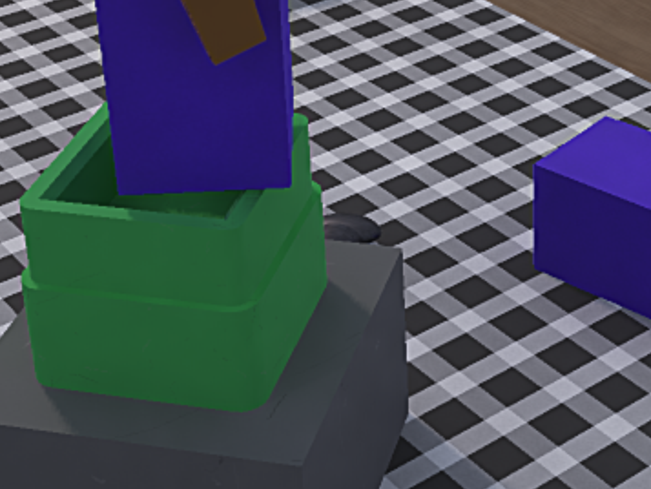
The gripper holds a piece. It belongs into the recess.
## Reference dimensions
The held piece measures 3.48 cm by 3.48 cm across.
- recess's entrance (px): (169, 158)
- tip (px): (210, 145)
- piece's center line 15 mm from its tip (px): (205, 86)
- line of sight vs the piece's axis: 56 degrees
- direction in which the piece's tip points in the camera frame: [0.00, 0.87, 0.48]
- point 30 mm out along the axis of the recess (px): (155, 32)
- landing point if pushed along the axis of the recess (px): (211, 157)
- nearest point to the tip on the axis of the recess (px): (168, 146)

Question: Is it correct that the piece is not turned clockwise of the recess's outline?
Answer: Yes

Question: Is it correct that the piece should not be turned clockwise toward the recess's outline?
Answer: No

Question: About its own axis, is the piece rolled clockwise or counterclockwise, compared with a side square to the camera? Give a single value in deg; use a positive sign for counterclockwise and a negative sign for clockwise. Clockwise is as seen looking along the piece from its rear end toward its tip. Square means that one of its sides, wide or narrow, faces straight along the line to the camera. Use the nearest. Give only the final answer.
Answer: -6

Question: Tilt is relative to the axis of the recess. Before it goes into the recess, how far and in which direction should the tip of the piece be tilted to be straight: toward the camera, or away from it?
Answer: 4° toward the camera

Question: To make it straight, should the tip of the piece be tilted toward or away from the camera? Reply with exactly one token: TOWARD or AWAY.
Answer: TOWARD
